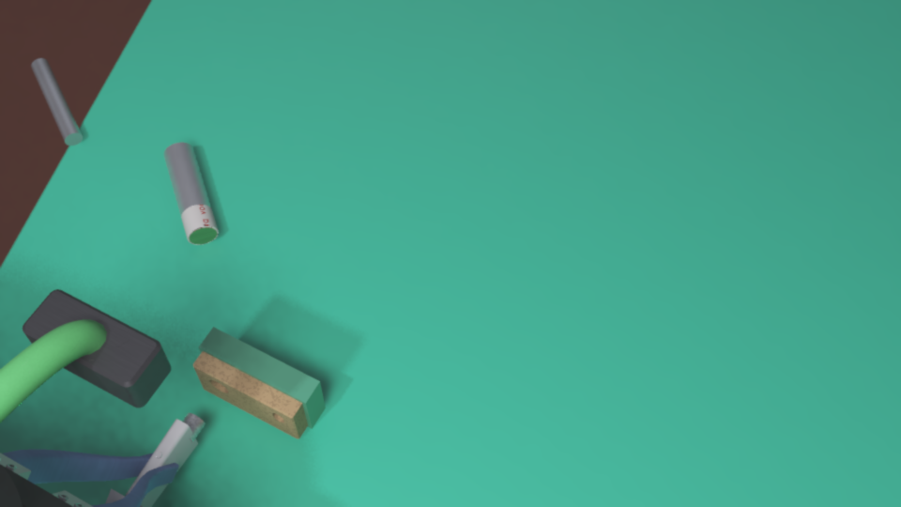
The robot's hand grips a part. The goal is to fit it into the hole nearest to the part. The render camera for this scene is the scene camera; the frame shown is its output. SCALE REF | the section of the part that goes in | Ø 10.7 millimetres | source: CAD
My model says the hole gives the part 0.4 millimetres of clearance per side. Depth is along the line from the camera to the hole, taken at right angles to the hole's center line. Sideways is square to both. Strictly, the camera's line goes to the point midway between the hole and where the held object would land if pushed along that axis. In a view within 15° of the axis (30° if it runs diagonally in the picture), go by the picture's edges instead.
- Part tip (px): (196, 418)
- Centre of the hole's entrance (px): (219, 386)
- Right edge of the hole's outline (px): (228, 392)
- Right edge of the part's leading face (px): (204, 424)
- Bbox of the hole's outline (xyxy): [209, 380, 228, 393]
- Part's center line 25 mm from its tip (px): (167, 459)
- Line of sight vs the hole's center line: 75°
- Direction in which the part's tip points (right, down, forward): [0.47, -0.75, 0.46]
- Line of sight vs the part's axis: 77°
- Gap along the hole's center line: 20.5 mm
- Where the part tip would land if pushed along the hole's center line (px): (219, 386)
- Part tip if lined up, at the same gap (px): (196, 418)
